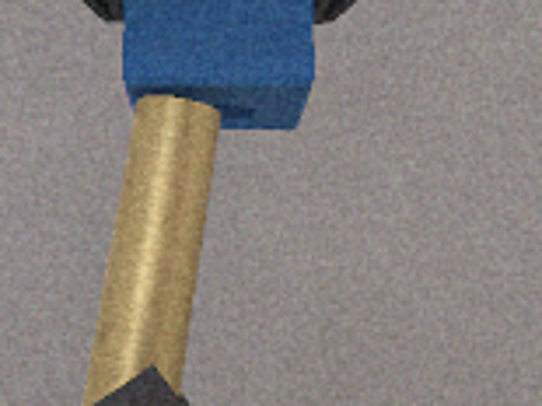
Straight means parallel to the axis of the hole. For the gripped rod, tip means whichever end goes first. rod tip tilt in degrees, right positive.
8
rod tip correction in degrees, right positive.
-8
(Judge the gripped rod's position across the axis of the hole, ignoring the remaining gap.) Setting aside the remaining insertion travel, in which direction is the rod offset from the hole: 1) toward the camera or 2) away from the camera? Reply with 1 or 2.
1
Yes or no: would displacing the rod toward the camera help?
No
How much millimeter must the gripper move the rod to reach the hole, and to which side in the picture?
5.5 mm to the right
